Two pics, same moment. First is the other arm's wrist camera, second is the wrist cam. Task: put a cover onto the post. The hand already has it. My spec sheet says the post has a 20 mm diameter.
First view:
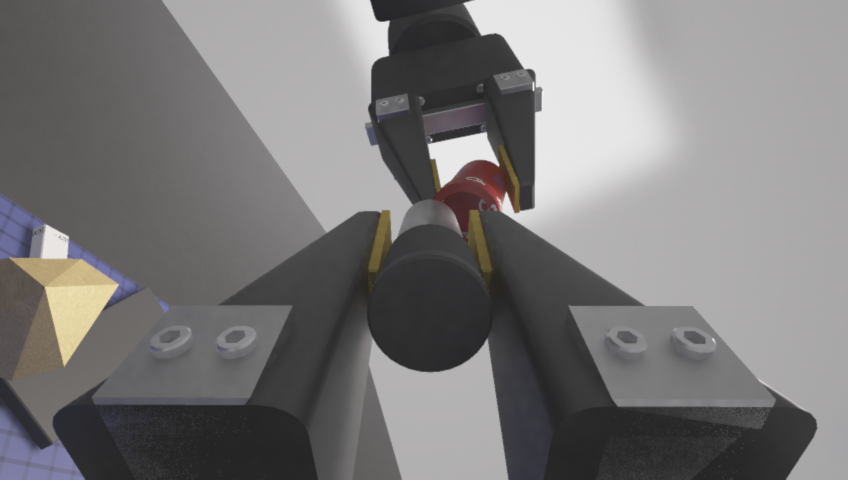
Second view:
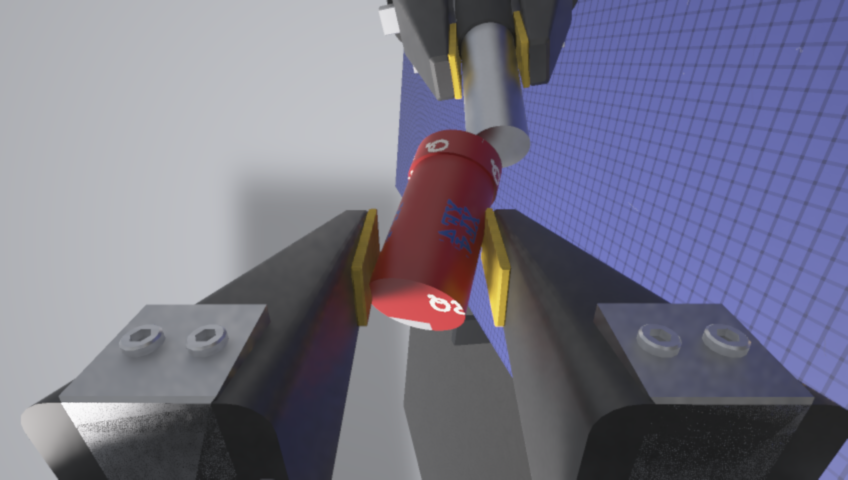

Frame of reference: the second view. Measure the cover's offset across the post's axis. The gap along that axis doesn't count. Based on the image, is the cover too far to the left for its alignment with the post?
Yes
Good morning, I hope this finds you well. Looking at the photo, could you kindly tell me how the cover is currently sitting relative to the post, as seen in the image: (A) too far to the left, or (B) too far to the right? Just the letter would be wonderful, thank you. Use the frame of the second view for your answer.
A
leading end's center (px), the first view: (463, 218)
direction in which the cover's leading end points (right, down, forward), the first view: [-0.25, 0.35, -0.90]
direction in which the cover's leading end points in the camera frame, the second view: [0.26, -0.79, 0.56]
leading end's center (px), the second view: (458, 163)
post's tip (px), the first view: (429, 227)
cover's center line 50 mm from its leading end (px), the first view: (480, 186)
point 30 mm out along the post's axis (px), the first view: (429, 213)
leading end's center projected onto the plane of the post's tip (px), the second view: (458, 149)
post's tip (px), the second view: (498, 148)
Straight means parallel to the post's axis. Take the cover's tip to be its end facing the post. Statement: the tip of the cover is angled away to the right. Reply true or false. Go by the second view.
true
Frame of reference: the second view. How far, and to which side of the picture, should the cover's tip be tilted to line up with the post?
14° to the left
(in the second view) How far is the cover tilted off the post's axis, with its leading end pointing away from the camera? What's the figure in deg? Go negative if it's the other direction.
7
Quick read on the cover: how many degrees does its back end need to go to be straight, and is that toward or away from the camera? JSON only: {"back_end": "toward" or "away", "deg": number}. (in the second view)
{"back_end": "away", "deg": 7}
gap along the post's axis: 6.0 mm
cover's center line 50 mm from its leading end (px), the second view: (415, 302)
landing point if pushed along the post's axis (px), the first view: (464, 221)
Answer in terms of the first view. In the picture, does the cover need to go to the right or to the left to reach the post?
It needs to go to the left.
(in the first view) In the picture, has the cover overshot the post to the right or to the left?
It has overshot to the right.
